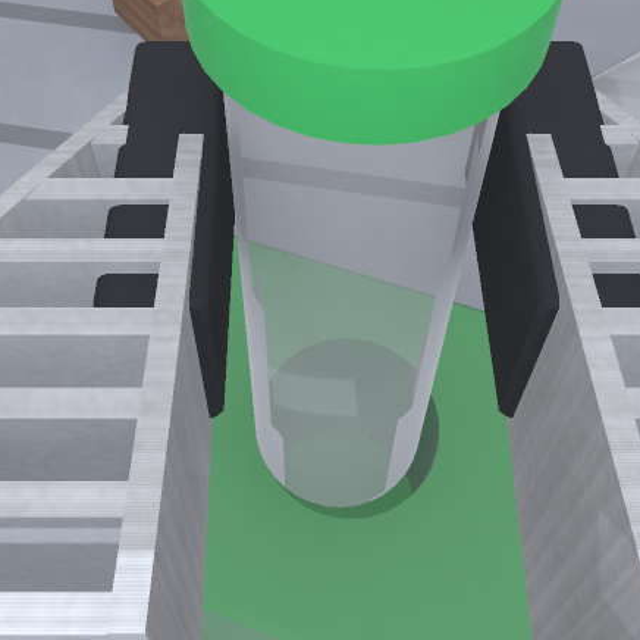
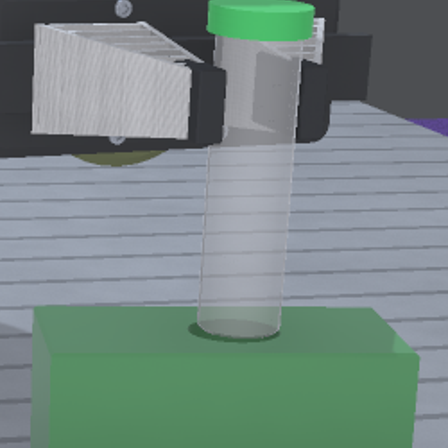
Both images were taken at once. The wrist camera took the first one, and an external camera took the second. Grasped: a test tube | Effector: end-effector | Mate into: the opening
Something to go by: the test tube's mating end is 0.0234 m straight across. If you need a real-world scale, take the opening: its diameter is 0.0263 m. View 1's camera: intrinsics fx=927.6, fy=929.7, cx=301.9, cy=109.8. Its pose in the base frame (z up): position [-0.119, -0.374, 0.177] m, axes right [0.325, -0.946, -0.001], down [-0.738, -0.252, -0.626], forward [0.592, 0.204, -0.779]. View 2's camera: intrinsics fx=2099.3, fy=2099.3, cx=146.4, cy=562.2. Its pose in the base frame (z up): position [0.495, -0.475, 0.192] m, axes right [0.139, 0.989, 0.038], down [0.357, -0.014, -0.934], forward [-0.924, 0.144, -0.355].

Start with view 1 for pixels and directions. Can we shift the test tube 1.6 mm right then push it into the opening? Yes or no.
No. Swing the test tube's tail end 2° closer to the camera, pivoting on its leading end. Then make that move, and push it straight in.
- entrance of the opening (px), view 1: [348, 423]
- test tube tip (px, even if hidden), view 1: [337, 425]
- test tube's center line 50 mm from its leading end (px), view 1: [350, 231]
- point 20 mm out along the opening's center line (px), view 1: [354, 365]
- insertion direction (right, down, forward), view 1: [0.00, 0.63, 0.78]
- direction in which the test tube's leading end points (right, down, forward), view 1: [0.00, 0.65, 0.76]
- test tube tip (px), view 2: [238, 327]
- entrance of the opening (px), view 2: [233, 330]
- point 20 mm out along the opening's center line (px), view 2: [237, 260]
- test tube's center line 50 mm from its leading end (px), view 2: [251, 151]
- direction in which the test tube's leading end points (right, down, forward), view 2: [-0.05, 0.92, 0.39]
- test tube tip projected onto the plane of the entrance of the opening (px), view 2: [238, 329]
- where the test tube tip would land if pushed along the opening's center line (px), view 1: [337, 426]

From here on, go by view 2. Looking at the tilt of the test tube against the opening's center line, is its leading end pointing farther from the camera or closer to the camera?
farther

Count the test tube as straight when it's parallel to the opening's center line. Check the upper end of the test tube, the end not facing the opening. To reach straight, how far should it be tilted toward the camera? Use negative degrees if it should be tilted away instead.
-2°
